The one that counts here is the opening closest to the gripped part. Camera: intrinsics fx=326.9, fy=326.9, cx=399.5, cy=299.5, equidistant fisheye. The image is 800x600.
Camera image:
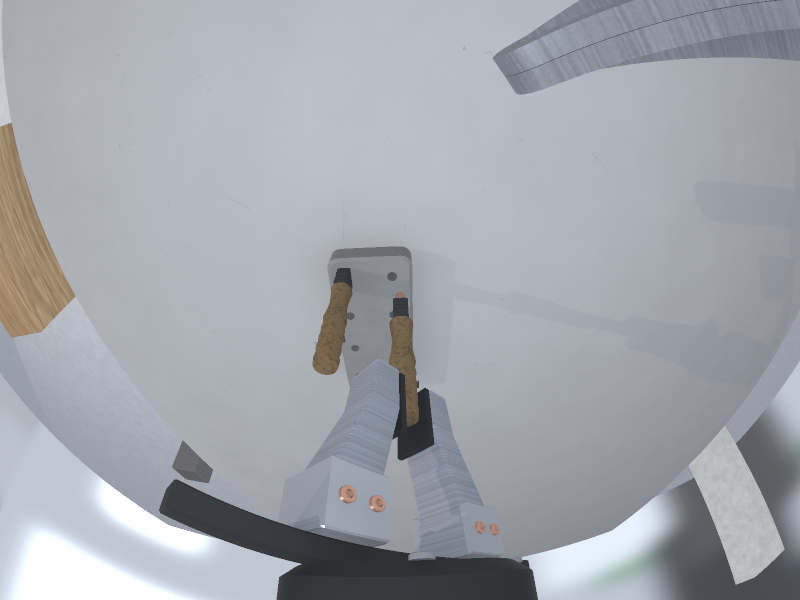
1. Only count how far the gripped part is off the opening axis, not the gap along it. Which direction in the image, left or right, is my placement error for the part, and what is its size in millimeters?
Right, 4 mm
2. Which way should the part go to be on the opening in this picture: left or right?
left
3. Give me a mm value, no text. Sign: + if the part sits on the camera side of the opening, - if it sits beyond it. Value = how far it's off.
-6
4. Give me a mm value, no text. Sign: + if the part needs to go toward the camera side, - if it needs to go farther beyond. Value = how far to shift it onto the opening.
6
